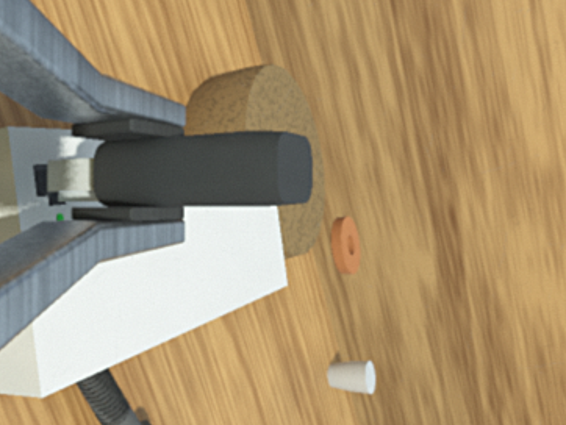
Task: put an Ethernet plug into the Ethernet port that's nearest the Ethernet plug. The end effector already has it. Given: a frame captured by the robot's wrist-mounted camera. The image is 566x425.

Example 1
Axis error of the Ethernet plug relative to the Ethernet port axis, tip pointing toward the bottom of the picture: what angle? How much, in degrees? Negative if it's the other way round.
-6
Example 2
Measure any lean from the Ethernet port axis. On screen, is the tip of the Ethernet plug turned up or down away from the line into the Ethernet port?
up
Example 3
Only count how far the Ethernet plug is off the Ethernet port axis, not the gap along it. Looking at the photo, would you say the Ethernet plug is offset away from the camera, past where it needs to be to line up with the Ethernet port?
Yes
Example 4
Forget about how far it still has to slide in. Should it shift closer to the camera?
Yes
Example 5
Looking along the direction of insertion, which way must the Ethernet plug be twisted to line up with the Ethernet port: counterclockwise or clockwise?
counterclockwise
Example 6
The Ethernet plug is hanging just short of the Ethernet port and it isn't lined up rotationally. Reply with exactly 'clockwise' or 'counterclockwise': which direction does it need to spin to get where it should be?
counterclockwise
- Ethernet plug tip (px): (65, 176)
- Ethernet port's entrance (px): (54, 179)
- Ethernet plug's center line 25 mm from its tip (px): (158, 173)
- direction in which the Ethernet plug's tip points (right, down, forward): [-0.82, 0.01, 0.57]
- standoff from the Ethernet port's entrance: 1.8 mm
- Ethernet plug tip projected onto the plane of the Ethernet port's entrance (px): (59, 177)
